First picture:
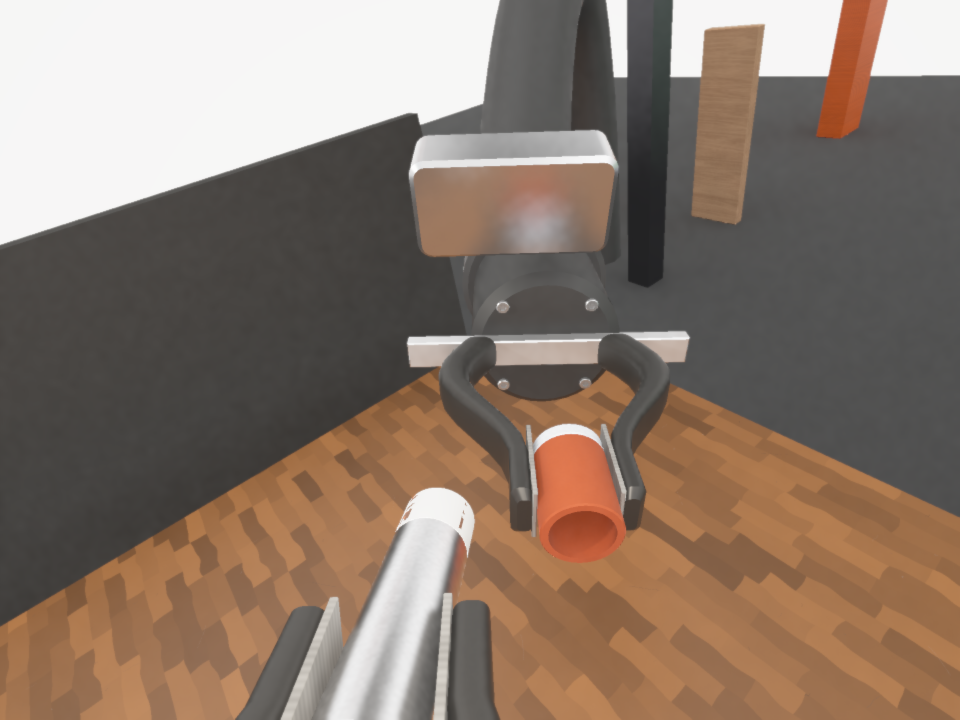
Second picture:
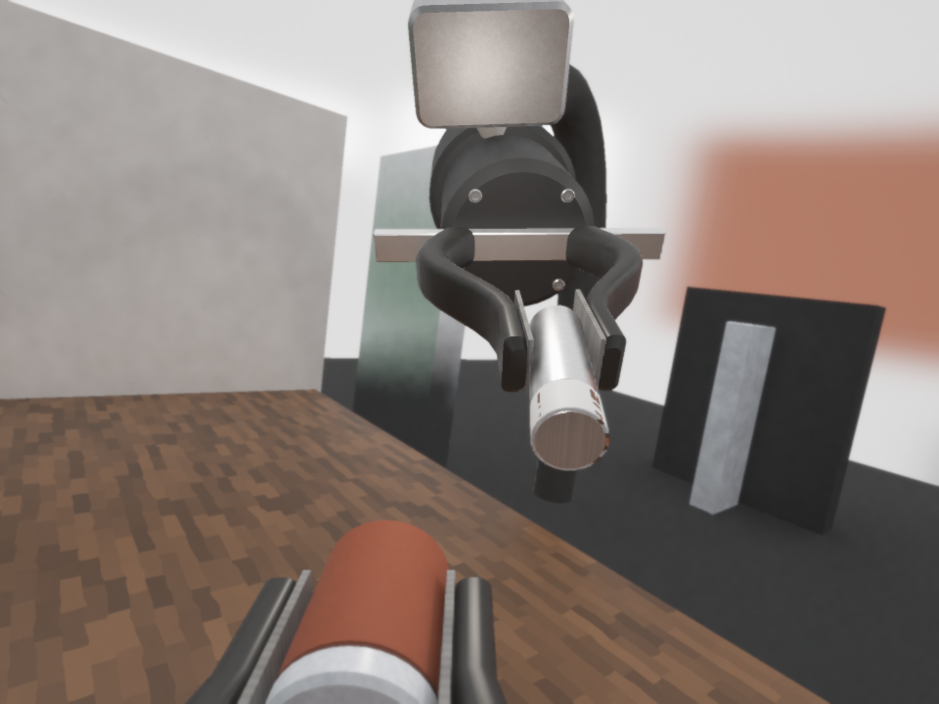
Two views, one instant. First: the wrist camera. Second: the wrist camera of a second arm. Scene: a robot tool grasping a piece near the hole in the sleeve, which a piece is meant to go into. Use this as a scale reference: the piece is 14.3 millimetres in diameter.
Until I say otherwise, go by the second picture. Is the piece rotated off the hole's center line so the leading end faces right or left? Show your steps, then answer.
Leading end at [569, 441]
50 mm back along its center line: [555, 329]
If it were straight, that would be at [535, 370]
The difference has a component of 19.6 px right
At about 3.65 px/mm, that's 19.6 / 3.65 = 5.4 mm
Its rear end leans asin(5.4 / 50) = 6° that way, so its leading end points left
Answer: Left
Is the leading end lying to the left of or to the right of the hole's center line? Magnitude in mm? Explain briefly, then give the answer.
Leading end at [569, 441], hole at [388, 573]
Gap along the axis ≈ 11.6 mm
Pushed straight in, it lands at [583, 469]
Its miss has a component of 199.8 px right
Scale that way ≈ 6.04 px/mm
Offset = 199.8 / 6.04 = 33.1 mm
Answer: Right, 33.1 mm
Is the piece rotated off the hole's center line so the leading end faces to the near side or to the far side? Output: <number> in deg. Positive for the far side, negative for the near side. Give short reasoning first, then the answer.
Leading end at [569, 441]
50 mm back along its center line: [555, 329]
If it were straight, that would be at [535, 370]
The difference has a component of 41.0 px to the near side
At about 3.55 px/mm, that's 41.0 / 3.55 = 11.5 mm
Its rear end leans asin(11.5 / 50) = 13° that way, so its leading end points to the far side
Answer: 13
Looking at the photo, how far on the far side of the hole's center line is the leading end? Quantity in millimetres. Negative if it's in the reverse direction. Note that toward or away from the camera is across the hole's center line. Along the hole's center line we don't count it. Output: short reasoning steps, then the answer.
The second picture: leading end at [569, 441], hole at [388, 573]
The first picture: leading end at [440, 517], hole at [582, 535]
Let g be the gap along the axis, d the offset away from the second picture's camera, and s the offset to the right in the second picture
s ≈ 33.1 mm
In the second picture it looks 27.9 mm out along the axis: 0.61 g - 0.76 d + 0.23 s = 27.9
In the first picture it looks -7.3 mm out along the axis: 0.76 g + 0.63 d - 0.16 s = -7.3
Solving: g = 11.7 mm, d = -17.3 mm
Answer: -17.3
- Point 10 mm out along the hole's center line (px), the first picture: [589, 570]
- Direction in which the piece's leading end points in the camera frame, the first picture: [0.12, -0.29, 0.95]
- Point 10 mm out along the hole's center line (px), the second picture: [396, 539]
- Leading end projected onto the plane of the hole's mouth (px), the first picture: [444, 477]
